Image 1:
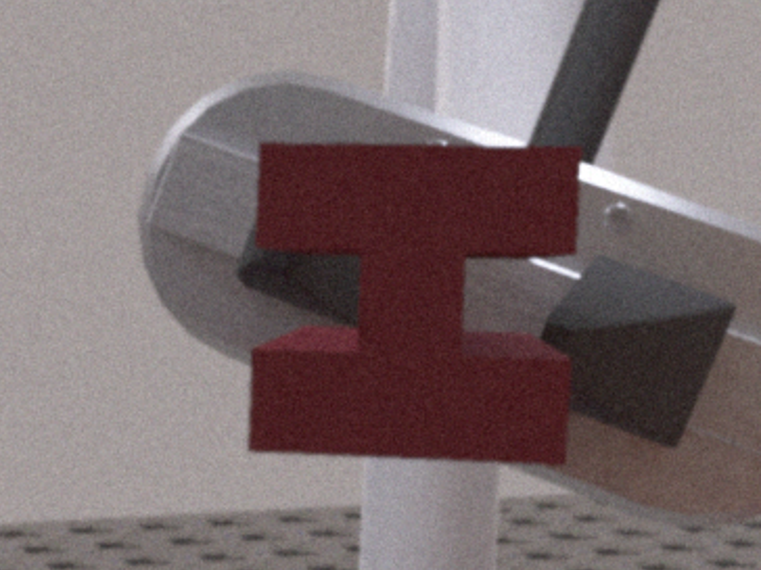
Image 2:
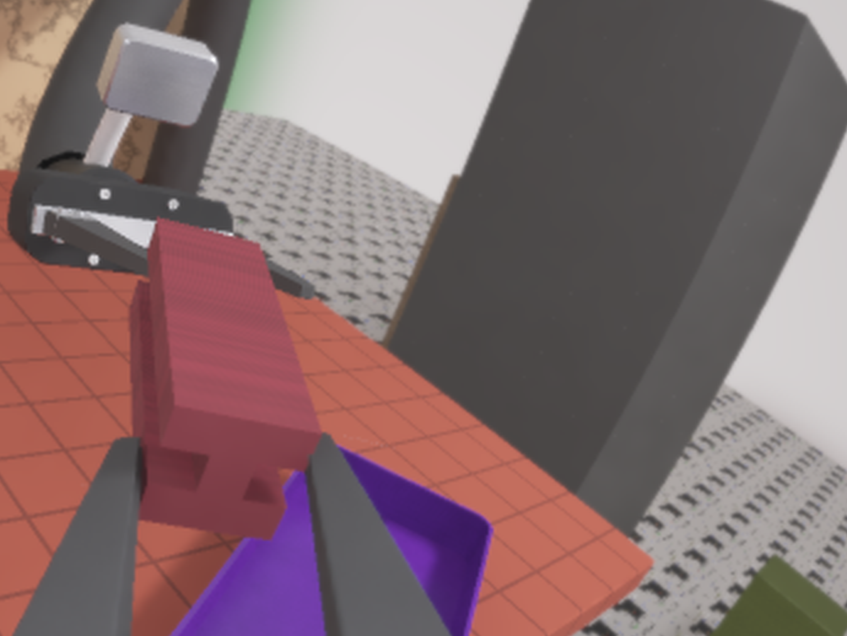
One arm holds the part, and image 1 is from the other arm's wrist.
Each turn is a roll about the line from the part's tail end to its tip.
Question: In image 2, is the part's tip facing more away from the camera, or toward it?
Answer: Away
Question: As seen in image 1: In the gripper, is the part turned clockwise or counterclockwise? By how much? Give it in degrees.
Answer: Counterclockwise, 19°
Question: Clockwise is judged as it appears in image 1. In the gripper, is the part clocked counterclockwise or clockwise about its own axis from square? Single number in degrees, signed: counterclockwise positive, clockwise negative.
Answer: 19
